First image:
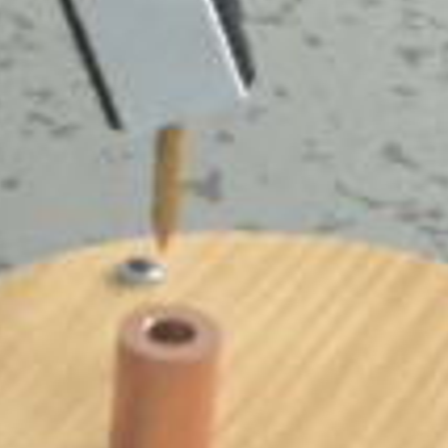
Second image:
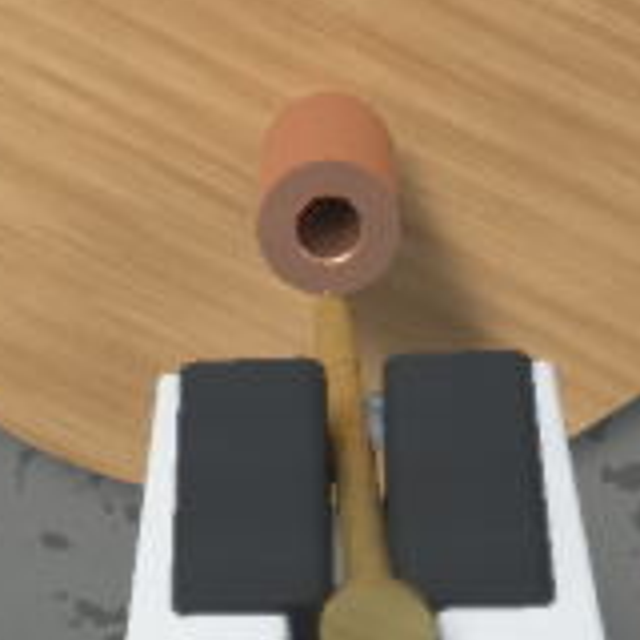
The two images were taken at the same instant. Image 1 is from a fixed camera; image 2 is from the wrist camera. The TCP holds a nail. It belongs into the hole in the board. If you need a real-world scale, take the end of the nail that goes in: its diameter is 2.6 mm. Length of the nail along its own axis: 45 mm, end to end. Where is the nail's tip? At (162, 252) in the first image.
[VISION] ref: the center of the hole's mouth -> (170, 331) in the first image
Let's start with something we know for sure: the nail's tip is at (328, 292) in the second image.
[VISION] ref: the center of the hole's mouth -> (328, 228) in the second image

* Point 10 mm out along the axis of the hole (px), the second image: (328, 279)
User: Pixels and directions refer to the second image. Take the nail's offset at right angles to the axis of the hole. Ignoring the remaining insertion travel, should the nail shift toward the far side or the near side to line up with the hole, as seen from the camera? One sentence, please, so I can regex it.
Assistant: It should shift toward the near side.
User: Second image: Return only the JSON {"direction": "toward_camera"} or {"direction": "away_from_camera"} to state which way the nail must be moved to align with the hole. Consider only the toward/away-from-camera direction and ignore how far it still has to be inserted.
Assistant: {"direction": "toward_camera"}
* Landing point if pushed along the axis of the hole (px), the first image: (155, 330)
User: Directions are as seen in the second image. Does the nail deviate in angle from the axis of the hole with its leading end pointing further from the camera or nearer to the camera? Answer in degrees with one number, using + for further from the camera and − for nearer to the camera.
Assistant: -1
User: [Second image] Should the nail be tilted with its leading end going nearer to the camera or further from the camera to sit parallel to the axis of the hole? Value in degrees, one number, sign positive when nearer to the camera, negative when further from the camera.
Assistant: -1
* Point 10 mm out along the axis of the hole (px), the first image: (177, 242)
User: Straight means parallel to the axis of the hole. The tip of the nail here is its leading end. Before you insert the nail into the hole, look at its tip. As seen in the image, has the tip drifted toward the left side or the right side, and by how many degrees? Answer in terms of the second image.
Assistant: The left side, 3 degrees
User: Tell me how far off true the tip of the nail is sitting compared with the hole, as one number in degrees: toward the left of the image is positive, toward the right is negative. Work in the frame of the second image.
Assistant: 3°
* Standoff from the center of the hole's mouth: 8.8 mm
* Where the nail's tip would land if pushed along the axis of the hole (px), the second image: (328, 247)
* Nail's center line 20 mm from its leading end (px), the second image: (346, 420)
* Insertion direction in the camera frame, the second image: [0.08, -0.43, 0.90]
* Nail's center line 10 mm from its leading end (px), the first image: (167, 164)
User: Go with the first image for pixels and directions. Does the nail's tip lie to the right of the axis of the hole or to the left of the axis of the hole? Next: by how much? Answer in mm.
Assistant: 1.4 mm left
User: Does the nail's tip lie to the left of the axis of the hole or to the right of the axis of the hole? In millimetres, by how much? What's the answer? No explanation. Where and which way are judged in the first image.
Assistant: 1.4 mm left
